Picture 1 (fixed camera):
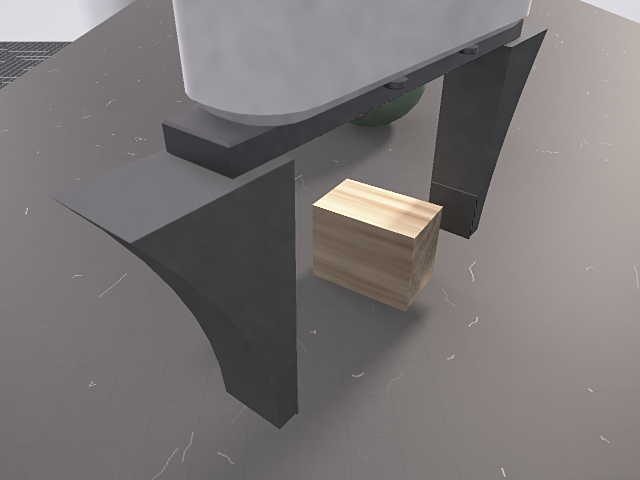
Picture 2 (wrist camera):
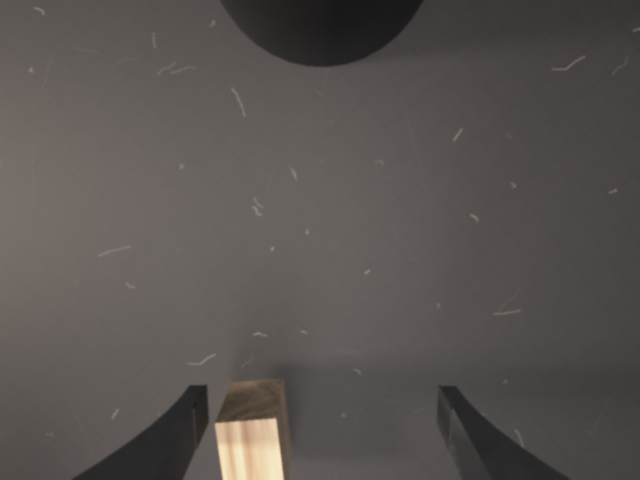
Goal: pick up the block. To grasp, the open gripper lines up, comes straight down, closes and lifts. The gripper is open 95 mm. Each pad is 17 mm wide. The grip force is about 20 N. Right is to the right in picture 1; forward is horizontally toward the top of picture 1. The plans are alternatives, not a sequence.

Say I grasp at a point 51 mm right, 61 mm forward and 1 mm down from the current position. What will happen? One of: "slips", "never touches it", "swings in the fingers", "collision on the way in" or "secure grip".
collision on the way in

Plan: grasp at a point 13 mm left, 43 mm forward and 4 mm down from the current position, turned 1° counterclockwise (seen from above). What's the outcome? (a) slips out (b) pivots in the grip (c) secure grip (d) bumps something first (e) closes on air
c

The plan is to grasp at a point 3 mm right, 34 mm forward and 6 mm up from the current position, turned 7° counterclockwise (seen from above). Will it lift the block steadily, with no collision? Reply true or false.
true

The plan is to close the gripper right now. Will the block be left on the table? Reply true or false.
true

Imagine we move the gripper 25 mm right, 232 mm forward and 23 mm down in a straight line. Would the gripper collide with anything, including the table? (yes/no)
yes

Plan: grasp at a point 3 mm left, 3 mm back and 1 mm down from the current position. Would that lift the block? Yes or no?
No

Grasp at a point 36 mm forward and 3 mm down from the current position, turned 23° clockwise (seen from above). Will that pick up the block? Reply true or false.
true

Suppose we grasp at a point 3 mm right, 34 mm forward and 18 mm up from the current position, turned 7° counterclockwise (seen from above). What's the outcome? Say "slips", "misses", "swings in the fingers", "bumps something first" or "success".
misses

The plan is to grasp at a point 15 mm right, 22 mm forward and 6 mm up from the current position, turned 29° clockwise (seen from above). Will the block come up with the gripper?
Yes

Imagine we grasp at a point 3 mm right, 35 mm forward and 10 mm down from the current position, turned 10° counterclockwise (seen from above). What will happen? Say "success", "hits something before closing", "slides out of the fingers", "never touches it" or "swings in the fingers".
success

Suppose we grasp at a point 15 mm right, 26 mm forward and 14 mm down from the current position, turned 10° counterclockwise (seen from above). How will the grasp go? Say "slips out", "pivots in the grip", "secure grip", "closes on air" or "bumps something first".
secure grip
